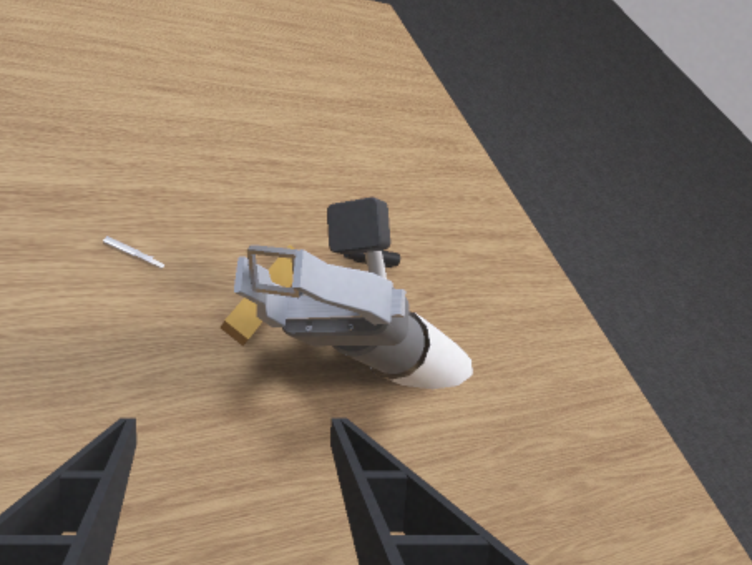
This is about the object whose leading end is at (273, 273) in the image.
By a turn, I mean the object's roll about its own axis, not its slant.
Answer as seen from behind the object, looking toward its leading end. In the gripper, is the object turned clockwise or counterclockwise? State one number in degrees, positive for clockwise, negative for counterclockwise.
-17
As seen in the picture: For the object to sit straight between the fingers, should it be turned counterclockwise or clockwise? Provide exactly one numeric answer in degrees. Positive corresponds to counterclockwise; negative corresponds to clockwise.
17
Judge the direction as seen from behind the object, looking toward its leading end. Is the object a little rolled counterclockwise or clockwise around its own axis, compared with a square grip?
counterclockwise
